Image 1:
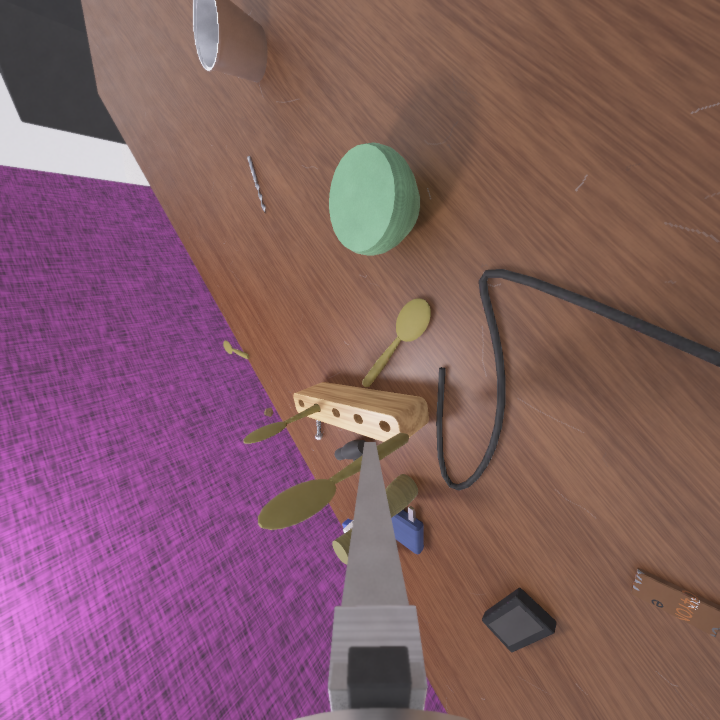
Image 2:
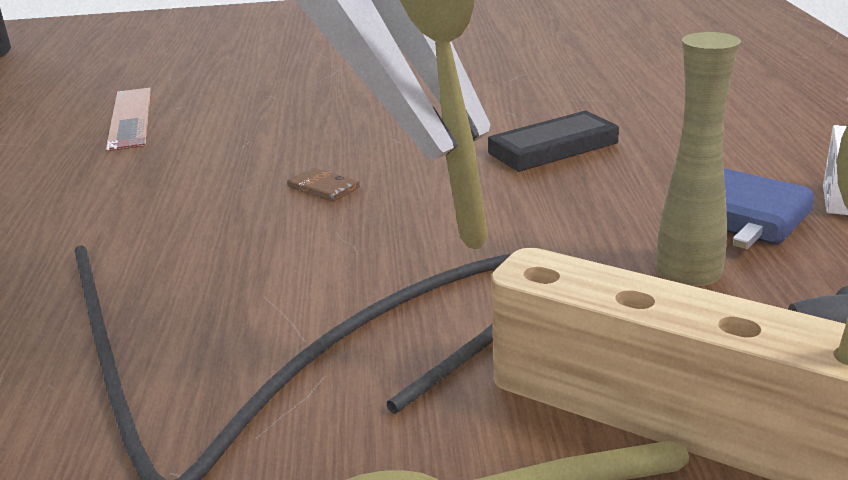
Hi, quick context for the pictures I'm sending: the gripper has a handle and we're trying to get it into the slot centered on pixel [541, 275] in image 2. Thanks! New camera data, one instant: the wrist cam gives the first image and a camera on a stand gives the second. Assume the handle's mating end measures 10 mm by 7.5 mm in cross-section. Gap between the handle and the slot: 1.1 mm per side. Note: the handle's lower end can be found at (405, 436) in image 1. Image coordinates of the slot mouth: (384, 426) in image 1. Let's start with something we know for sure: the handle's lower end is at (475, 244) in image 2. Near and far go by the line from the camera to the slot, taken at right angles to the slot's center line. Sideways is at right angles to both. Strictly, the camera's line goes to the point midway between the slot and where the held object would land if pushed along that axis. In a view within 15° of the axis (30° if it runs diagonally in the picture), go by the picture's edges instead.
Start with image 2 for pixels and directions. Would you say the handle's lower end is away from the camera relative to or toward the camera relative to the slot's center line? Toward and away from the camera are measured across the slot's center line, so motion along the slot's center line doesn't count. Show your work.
Image 2: leading end at (475, 244), slot at (541, 275)
Image 1: leading end at (405, 436), slot at (384, 426)
Let g be the gap along the axis, d the offset away from image 2's camera, and s the offset to the right in image 2
s ≈ -22.0 mm
In image 2 it looks 10.0 mm out along the axis: 0.86 g + 0.52 d + 0.02 s = 10.0
In image 1 it looks 14.8 mm across the axis (down is positive): 0.99 d - 0.13 s = 14.8
Solving: g = 4.8 mm, d = 12.1 mm
So: away

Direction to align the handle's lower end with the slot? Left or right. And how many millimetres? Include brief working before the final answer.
Leading end at (475, 244), slot at (541, 275)
Gap along the axis ≈ 5.0 mm
Pushed straight in, it lands at (475, 257)
Its miss has a component of 65.8 px left
Scale that way ≈ 2.99 px/mm
Offset = 65.8 / 2.99 = 22.0 mm
So: 22.0 mm right

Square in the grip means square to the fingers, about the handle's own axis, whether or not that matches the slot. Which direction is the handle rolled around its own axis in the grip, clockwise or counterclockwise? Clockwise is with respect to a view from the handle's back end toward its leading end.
counterclockwise

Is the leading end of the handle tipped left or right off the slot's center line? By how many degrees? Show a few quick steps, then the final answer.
Leading end at (475, 244)
50 mm back along its center line: (453, 113)
If it were straight, that would be at (470, 105)
The difference has a component of 16.1 px left
At about 3.2 px/mm, that's 16.1 / 3.2 = 5.0 mm
Its back end leans asin(5.0 / 50) = 6° that way, so its leading end points right
So: 6° right

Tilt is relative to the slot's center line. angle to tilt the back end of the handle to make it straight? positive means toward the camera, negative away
-5°

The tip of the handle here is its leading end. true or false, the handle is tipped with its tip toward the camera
false
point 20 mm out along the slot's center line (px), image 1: (368, 437)
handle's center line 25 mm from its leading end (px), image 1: (385, 448)
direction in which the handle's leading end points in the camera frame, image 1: [0.67, -0.15, 0.73]
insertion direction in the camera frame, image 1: [0.69, -0.28, 0.67]
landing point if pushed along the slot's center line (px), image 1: (409, 433)
